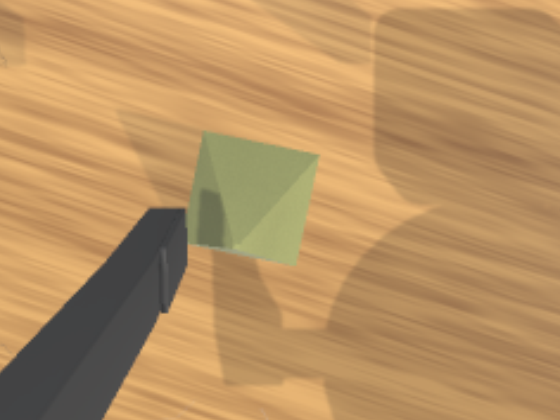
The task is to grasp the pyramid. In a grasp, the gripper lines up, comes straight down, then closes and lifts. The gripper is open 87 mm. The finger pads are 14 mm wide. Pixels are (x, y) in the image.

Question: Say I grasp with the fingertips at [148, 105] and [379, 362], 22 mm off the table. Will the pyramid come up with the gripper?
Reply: No.
